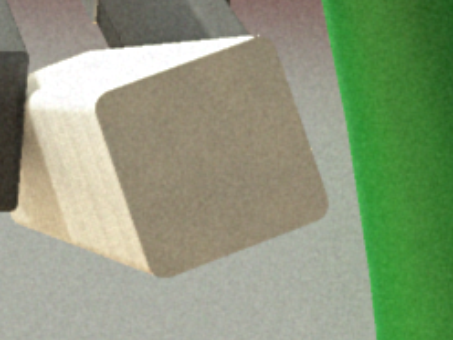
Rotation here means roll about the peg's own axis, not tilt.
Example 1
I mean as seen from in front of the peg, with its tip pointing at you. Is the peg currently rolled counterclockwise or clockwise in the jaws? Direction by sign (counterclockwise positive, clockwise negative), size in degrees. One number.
21

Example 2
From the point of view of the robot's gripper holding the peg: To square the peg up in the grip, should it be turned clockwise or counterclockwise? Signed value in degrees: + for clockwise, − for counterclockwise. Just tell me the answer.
-21
